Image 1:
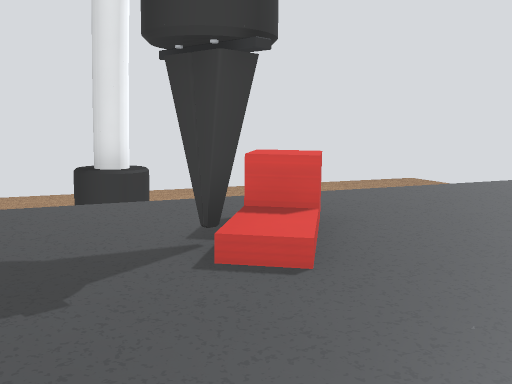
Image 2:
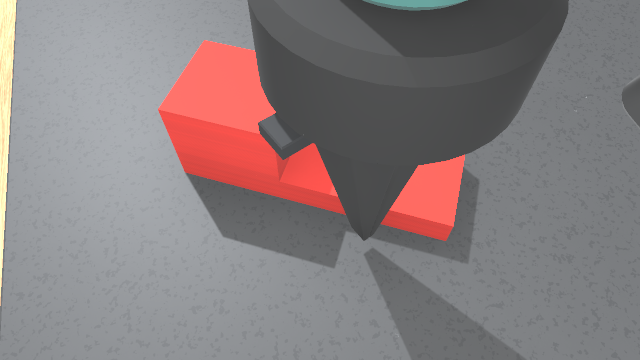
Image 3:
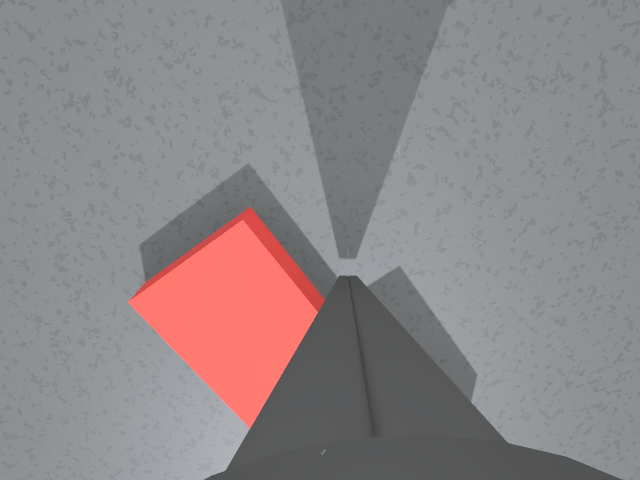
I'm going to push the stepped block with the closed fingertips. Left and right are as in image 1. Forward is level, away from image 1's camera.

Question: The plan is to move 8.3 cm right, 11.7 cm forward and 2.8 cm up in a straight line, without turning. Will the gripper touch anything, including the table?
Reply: Yes
